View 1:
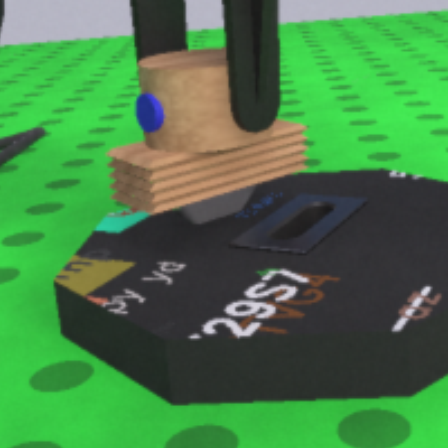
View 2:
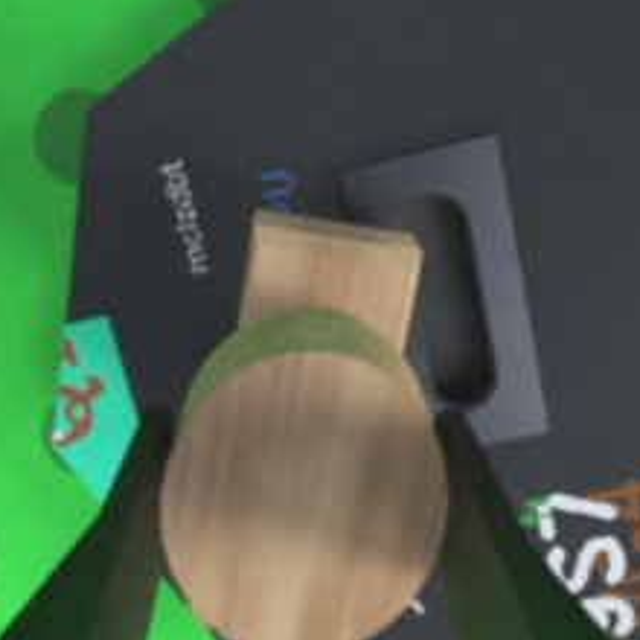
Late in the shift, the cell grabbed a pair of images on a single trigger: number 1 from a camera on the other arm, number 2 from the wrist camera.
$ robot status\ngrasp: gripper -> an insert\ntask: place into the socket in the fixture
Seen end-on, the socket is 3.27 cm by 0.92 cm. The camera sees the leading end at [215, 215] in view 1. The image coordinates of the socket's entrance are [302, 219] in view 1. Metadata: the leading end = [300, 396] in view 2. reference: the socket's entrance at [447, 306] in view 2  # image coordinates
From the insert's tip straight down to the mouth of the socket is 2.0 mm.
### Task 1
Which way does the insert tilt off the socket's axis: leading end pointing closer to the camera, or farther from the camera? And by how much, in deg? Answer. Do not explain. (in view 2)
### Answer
farther, 0.2°
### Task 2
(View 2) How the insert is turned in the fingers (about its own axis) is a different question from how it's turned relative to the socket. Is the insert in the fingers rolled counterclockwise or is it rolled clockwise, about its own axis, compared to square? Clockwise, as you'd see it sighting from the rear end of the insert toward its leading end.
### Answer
clockwise
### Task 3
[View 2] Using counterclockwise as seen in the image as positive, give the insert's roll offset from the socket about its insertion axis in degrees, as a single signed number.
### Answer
-22.5
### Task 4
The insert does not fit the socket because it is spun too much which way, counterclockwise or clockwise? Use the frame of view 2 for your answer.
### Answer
clockwise
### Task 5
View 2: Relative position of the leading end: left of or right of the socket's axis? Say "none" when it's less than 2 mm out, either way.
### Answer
left
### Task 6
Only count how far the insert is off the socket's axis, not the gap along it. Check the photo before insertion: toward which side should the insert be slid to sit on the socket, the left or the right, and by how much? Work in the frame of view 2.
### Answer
The right, 23.8 mm
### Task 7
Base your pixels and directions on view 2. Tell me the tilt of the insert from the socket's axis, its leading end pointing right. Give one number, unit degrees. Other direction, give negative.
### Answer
-2.0
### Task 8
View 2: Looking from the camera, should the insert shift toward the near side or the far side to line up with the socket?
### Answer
Near side
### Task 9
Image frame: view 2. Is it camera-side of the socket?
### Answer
No.
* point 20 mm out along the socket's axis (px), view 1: [297, 154]
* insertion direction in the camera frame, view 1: [0.07, 0.97, 0.23]
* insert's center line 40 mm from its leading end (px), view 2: [302, 487]
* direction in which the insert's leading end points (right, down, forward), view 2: [0.02, -0.36, 0.93]
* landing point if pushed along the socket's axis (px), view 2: [301, 393]
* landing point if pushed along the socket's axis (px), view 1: [216, 222]
